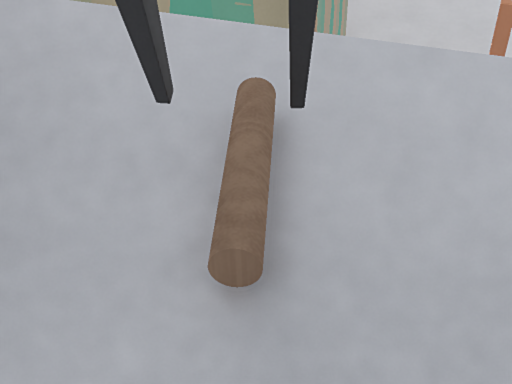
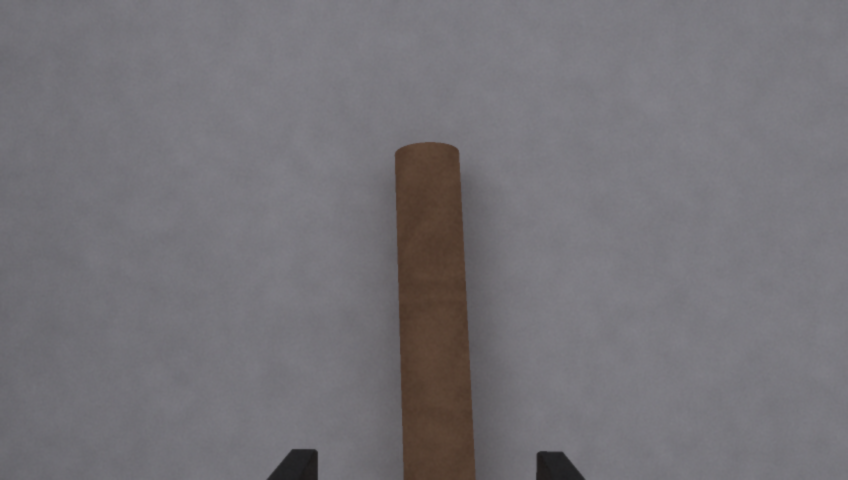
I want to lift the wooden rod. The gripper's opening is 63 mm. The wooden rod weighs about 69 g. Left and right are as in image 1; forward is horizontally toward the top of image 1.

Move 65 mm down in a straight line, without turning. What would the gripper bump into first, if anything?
Nothing
